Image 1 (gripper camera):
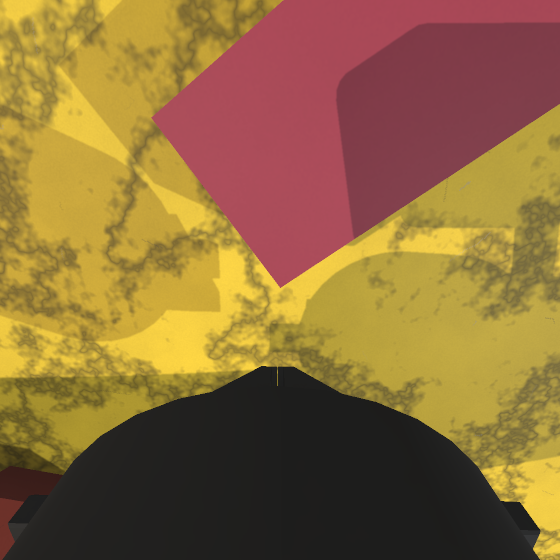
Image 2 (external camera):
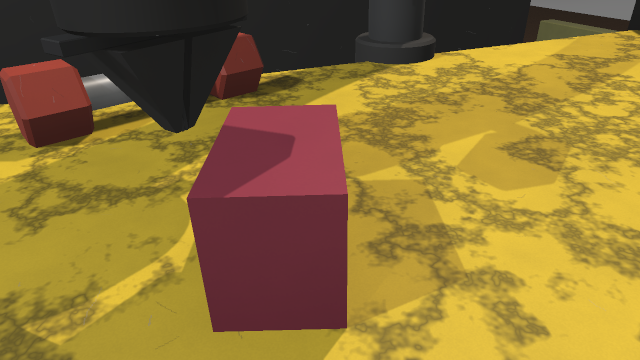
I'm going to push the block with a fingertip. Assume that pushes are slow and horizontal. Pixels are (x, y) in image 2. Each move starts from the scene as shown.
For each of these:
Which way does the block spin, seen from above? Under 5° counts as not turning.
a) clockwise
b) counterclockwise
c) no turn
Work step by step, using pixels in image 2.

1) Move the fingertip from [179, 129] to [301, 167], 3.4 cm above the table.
Center of mass: [282, 204]
Looking along the push, its line passes 1.8 cm left of the center of mass.
Pushing on the left turns it clockwise.
Answer: a

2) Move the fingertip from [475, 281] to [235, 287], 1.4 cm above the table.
Center of mass: [282, 204]
Looking along the push, its line passes 3.2 cm left of the center of mass.
Pushing on the left turns it clockwise.
Answer: a
